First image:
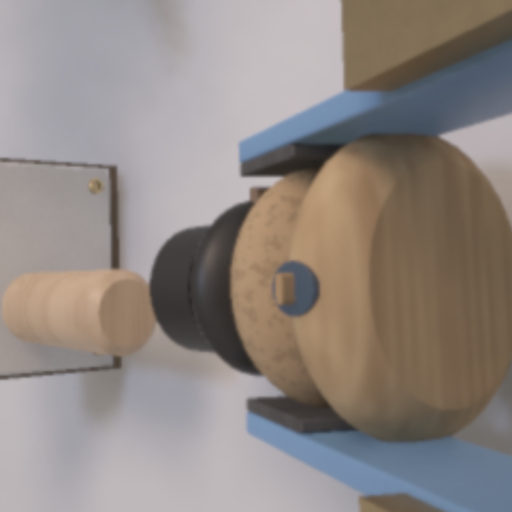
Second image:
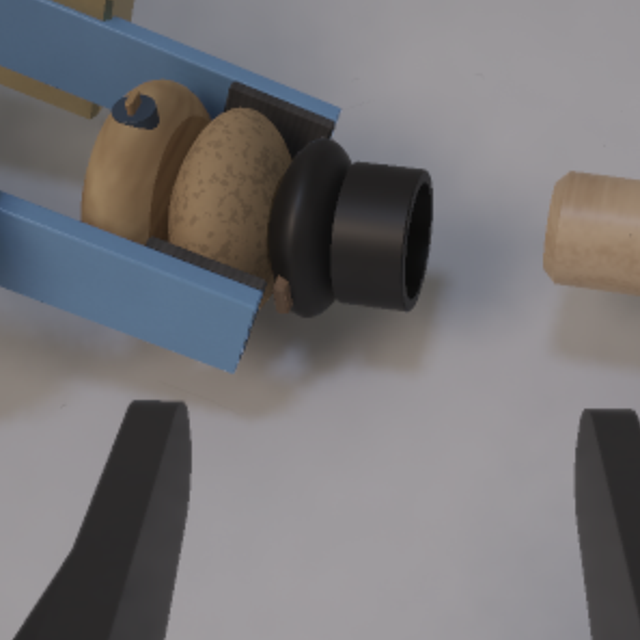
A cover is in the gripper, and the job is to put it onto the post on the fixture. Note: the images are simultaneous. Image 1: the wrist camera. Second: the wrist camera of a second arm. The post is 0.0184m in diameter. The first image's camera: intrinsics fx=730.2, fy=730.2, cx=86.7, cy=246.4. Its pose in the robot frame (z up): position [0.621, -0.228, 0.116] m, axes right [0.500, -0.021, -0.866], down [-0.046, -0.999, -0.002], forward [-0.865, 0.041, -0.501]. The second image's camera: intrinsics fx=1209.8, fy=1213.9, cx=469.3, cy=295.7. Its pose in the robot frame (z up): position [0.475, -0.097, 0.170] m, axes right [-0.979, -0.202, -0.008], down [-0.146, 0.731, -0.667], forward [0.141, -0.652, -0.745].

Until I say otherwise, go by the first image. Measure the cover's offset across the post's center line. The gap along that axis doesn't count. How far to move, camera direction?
2.3 mm toward the camera.
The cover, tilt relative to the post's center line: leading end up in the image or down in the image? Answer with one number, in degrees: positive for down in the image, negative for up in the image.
1
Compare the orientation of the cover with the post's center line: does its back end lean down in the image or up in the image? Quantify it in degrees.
up, 1 deg
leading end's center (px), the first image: [199, 288]
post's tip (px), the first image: [127, 312]
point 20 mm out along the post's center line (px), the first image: [186, 316]
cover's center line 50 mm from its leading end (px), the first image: [444, 283]
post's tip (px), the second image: [550, 225]
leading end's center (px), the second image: [418, 241]
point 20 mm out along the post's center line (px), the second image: [430, 209]
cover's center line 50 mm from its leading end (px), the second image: [129, 204]
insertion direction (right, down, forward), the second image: [0.98, 0.15, -0.14]
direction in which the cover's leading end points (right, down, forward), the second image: [0.98, 0.13, -0.14]
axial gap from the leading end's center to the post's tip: 20.9 mm
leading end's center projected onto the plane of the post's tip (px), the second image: [544, 259]
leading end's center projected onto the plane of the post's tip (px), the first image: [137, 288]
